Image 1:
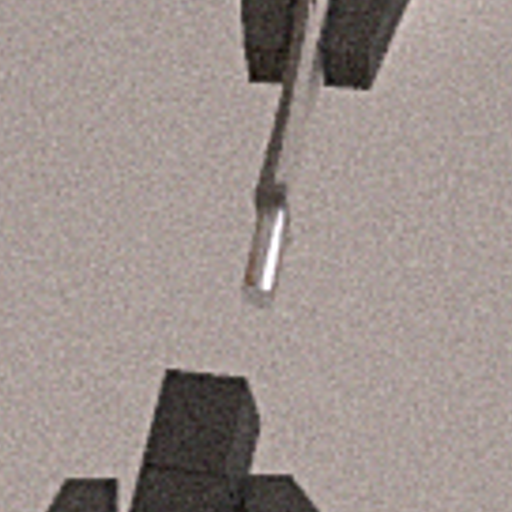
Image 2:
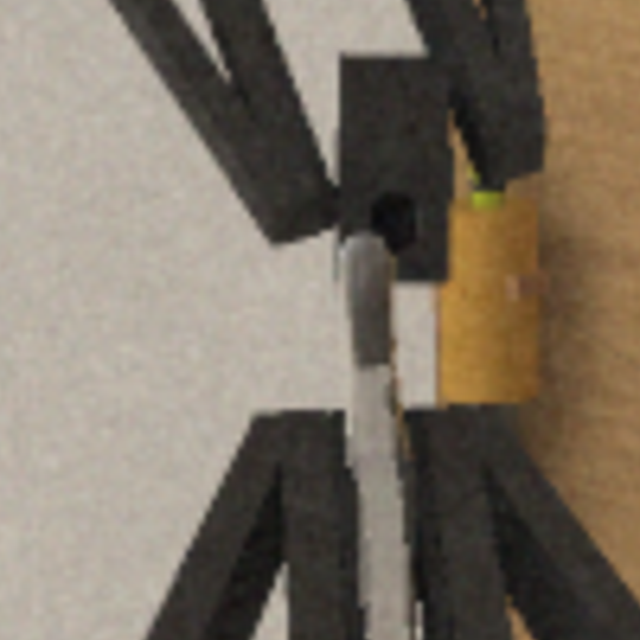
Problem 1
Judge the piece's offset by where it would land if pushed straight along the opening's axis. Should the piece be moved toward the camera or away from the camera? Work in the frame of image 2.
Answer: away from the camera

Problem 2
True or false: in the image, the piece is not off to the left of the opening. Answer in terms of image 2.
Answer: False

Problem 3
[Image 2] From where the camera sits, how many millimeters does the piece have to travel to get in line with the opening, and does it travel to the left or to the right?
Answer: 2.1 mm, to the right

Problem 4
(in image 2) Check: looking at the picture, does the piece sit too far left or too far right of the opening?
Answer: Too far left
